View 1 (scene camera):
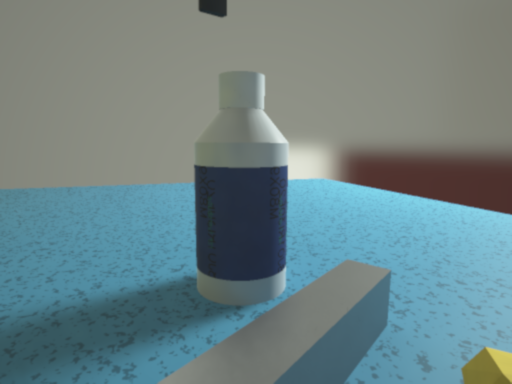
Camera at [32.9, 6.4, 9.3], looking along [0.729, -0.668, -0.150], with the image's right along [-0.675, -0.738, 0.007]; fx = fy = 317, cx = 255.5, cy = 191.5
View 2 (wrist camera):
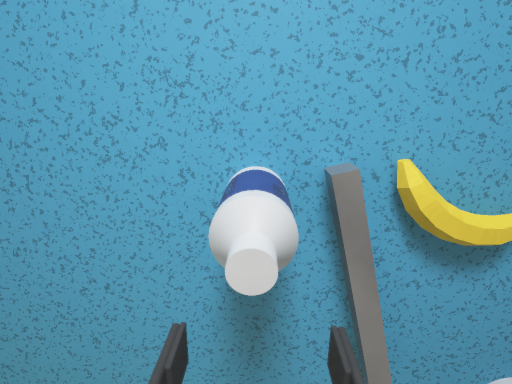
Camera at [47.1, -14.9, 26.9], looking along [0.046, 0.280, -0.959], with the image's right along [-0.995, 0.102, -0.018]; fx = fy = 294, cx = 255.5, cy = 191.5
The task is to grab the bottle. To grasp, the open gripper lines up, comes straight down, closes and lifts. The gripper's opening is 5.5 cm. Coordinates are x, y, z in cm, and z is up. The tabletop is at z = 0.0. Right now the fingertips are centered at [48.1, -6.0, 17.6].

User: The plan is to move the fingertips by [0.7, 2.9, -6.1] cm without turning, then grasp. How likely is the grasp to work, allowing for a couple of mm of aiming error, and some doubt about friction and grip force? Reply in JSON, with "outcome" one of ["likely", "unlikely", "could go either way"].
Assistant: {"outcome": "unlikely"}

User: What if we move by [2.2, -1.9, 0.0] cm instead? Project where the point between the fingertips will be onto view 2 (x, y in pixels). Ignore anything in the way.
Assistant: [194, 304]

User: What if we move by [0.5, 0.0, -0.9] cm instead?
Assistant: [246, 327]

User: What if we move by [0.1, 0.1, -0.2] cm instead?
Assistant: [255, 341]

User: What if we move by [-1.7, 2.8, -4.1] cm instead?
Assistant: [294, 323]
